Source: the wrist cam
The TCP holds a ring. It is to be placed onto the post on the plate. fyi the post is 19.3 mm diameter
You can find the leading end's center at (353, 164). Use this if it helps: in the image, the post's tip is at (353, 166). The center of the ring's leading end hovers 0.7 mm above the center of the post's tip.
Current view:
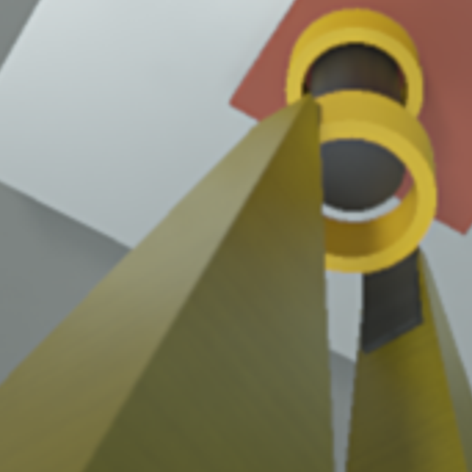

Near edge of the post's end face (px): (354, 119)
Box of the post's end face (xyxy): [301, 119, 405, 212]
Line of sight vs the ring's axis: 28.0°
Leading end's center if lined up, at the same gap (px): (353, 168)
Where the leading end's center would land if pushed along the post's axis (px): (353, 162)
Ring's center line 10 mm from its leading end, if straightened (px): (353, 191)
